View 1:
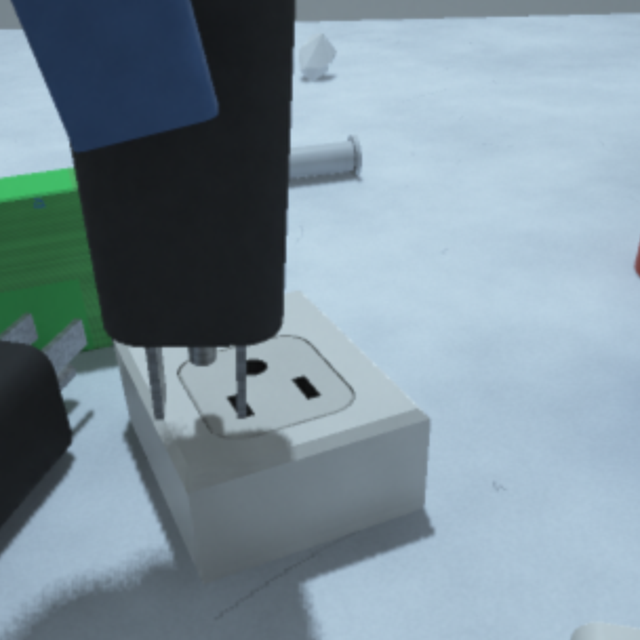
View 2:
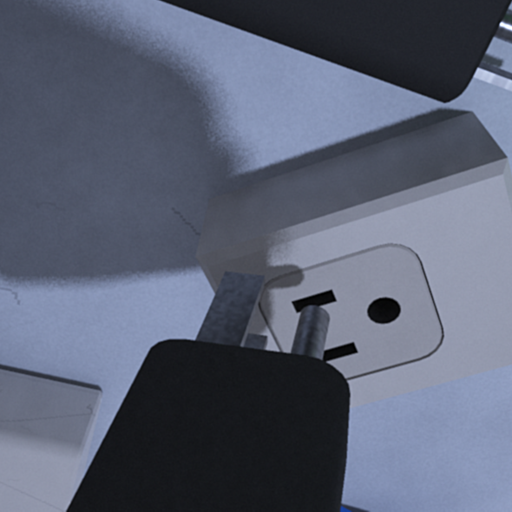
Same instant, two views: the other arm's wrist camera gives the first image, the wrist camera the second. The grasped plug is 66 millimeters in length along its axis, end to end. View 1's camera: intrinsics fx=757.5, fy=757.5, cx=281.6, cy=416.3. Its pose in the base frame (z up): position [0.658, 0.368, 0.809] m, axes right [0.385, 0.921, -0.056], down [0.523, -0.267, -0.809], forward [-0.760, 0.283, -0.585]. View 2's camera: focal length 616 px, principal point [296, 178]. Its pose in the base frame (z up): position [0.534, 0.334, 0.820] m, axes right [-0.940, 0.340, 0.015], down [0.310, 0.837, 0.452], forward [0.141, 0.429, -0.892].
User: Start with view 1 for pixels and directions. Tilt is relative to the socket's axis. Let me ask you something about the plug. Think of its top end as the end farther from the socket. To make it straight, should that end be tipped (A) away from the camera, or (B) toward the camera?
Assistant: A

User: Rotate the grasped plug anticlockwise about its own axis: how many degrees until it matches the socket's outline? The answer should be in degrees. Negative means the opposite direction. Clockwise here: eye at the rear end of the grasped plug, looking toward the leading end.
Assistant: 20

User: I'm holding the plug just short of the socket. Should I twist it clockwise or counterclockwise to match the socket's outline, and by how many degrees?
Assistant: Counterclockwise, 20 degrees.

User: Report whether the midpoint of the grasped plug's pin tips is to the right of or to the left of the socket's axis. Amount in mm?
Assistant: 11 mm left

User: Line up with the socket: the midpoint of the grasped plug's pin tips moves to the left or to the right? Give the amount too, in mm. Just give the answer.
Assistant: 11 mm right

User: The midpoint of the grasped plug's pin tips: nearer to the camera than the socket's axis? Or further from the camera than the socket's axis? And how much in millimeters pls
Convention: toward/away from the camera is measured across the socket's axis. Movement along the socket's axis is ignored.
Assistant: 12 mm nearer

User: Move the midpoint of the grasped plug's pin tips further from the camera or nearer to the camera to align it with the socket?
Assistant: Further

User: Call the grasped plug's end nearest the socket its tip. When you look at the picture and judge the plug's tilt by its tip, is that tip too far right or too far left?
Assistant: The tip is too far left.

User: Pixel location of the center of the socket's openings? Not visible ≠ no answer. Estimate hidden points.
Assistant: [263, 382]

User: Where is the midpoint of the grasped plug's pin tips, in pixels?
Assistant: [202, 383]

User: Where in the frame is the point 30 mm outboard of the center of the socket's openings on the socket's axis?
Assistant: [250, 226]

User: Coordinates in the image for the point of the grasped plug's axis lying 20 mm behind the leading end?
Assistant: [195, 284]

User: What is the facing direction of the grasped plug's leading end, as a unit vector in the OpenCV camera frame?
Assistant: [-0.03, 0.68, 0.73]

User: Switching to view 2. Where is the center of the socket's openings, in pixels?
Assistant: [352, 319]

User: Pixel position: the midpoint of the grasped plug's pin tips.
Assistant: [279, 310]

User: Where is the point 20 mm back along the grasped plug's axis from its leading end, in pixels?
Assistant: [247, 414]

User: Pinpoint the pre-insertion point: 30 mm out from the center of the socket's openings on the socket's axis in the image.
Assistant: [373, 464]

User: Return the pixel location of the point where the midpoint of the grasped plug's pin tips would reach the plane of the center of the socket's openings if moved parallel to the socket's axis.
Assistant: [279, 276]

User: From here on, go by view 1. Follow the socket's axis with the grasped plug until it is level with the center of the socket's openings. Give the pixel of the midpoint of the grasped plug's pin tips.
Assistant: [208, 428]
